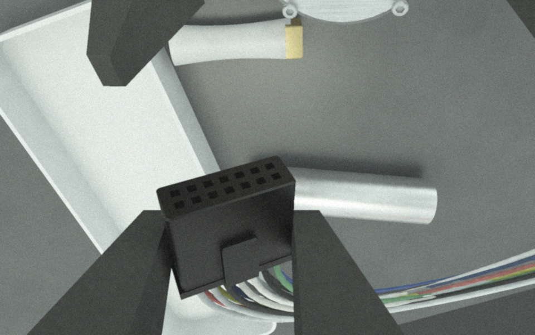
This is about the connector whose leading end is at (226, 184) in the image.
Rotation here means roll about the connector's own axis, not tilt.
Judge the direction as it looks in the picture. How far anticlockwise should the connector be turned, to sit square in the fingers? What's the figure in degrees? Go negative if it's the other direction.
-23.1
